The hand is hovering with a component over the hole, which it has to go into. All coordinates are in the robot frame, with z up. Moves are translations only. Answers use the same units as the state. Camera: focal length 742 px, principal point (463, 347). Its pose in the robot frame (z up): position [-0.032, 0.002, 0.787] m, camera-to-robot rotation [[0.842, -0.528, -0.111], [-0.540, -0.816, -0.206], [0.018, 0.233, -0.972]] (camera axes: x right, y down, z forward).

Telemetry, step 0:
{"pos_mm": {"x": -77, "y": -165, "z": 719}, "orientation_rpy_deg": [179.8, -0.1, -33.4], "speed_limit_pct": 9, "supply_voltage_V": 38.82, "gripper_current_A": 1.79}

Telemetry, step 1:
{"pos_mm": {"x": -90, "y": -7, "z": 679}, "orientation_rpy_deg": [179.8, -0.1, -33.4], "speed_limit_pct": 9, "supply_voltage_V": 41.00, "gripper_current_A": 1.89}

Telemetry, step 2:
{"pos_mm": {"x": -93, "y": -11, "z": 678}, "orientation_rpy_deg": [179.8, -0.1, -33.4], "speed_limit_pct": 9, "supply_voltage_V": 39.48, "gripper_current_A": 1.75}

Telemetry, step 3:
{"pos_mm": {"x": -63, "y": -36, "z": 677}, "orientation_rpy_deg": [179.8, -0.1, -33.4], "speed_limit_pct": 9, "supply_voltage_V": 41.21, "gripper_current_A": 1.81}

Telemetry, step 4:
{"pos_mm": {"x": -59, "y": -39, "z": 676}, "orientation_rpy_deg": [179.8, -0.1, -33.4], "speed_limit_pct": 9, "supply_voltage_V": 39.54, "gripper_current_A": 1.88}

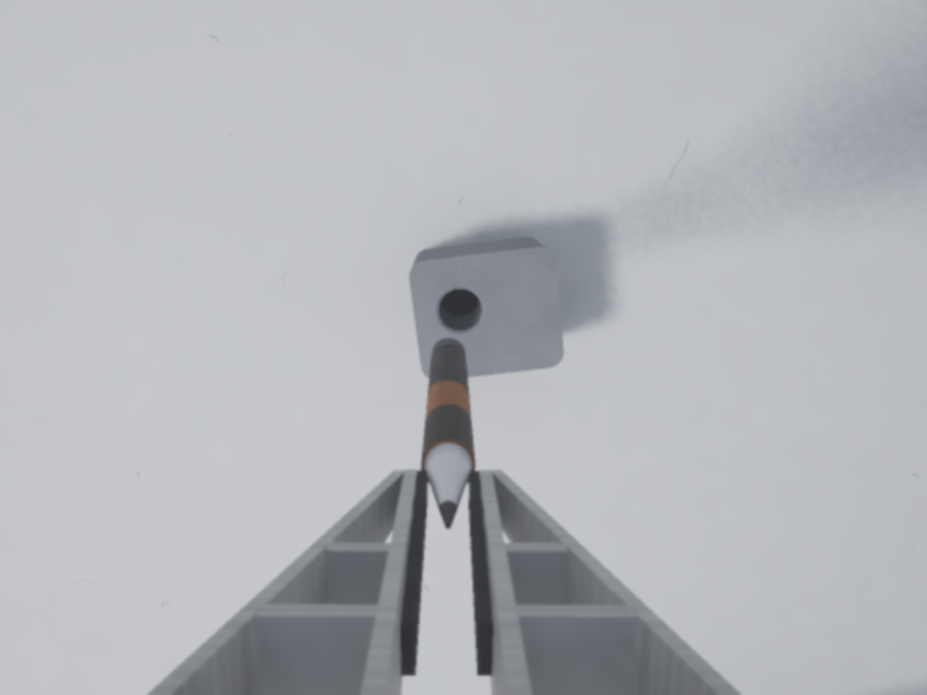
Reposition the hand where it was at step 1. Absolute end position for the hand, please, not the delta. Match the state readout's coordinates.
{"x": -90, "y": -7, "z": 679}
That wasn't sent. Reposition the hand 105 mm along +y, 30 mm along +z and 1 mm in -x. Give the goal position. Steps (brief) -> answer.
Now at {"x": -59, "y": -39, "z": 676}
Move by {"x": -1, "y": 105, "z": 30}
x: -59 - 1 = -60
y: -39 + 105 = 66
z: 676 + 30 = 706
So: {"x": -60, "y": 66, "z": 706}
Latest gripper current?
1.88 A
